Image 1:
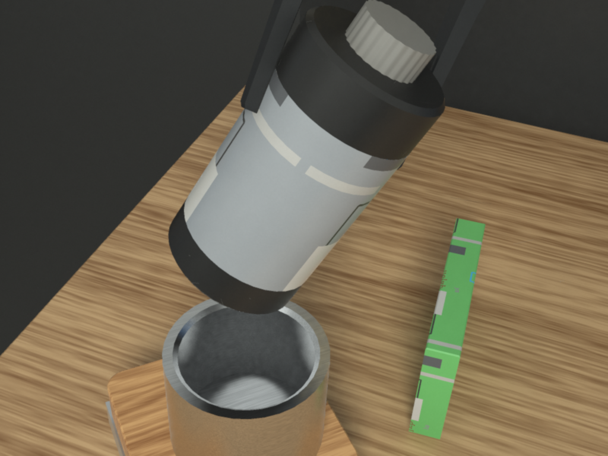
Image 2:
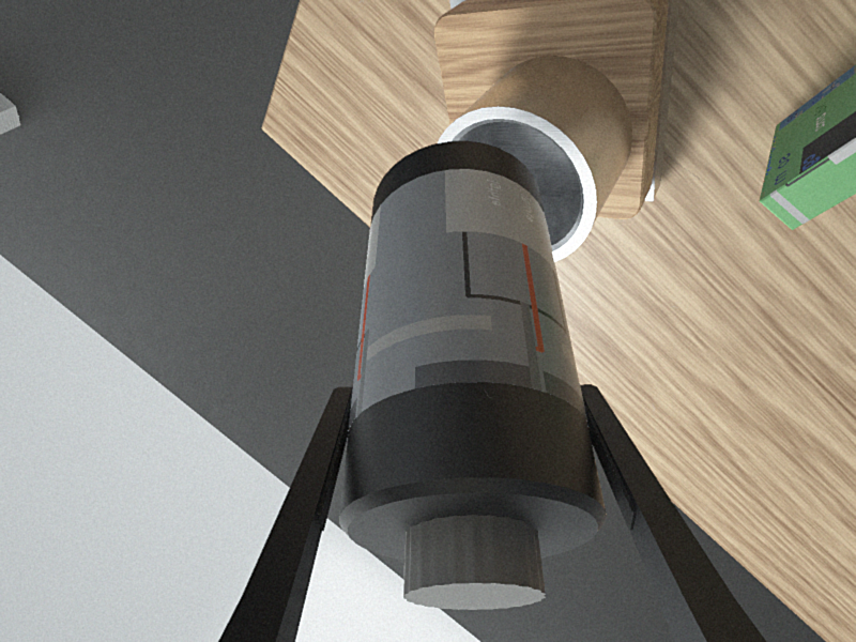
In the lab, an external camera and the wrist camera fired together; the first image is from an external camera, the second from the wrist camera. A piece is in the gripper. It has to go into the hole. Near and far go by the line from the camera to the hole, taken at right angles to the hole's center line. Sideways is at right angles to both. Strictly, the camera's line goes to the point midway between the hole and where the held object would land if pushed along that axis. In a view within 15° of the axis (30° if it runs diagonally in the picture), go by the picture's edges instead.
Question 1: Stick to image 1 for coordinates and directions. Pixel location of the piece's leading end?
[230, 261]
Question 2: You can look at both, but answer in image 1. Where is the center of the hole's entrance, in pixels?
[246, 350]
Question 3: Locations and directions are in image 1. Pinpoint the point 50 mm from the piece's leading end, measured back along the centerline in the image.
[293, 174]
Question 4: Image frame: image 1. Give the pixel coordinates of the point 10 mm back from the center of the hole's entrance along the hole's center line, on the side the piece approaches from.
[246, 334]
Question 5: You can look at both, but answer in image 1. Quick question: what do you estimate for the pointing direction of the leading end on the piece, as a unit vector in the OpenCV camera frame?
[-0.52, 0.68, 0.52]
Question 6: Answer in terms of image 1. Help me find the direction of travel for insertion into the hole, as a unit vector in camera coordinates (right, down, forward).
[-0.04, 0.77, 0.64]
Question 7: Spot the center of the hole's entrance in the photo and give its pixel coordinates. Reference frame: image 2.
[507, 194]
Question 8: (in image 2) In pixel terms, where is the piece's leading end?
[456, 211]
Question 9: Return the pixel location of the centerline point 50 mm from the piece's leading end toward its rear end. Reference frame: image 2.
[461, 327]
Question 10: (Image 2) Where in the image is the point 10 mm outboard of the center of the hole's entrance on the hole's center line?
[497, 207]
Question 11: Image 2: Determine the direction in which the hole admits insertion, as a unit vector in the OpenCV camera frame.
[0.49, -0.65, 0.58]
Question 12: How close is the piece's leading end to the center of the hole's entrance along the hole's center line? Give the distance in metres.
0.0383 m
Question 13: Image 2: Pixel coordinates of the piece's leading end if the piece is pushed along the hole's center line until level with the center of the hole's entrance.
[501, 159]
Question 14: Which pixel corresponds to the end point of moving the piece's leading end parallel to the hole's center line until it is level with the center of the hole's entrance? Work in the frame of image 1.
[231, 326]
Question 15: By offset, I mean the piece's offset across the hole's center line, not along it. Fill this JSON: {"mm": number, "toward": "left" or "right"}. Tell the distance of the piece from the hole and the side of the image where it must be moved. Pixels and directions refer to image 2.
{"mm": 10.8, "toward": "right"}
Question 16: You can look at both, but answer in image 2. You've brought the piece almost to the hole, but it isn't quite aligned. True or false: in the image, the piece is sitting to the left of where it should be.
True
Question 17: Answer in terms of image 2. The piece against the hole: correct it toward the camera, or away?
away
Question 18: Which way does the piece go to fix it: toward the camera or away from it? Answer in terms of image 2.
Away from the camera, 10.9 mm.
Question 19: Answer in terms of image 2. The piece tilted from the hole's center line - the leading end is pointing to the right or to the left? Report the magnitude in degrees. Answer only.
Left, 27.3°
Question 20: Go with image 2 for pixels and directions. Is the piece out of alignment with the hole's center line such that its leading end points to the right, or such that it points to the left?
Left
